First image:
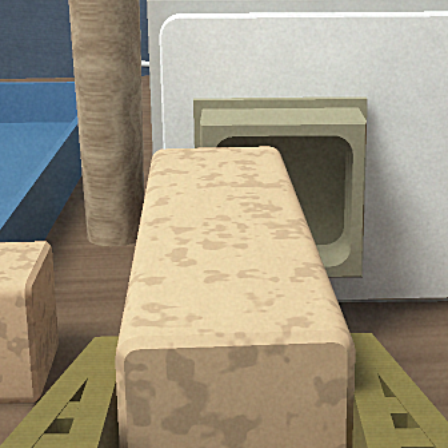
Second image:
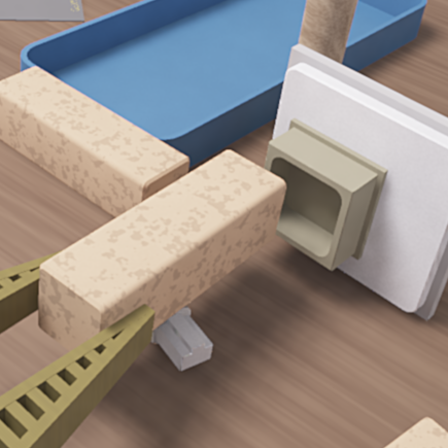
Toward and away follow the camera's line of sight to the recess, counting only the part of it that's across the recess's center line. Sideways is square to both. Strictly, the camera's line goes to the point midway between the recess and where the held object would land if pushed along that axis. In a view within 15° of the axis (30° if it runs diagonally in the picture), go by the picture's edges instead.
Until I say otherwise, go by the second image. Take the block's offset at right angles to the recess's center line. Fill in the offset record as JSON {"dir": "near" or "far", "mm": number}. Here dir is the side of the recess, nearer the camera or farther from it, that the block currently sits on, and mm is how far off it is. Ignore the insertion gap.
{"dir": "far", "mm": 5.8}
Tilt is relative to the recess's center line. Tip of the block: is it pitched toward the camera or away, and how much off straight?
Away, 3°
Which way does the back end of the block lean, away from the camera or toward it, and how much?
Toward the camera, 3 degrees.
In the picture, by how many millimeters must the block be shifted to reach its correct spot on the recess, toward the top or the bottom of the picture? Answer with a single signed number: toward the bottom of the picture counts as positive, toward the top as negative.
+12.8 mm
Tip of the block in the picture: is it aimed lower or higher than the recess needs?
higher
